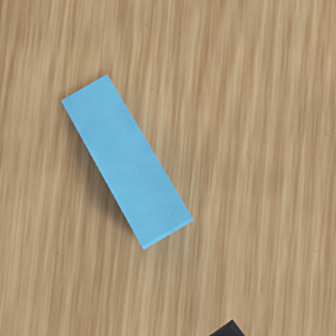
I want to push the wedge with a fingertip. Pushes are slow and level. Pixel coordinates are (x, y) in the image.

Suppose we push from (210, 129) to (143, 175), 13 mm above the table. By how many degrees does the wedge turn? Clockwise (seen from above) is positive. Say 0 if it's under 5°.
0
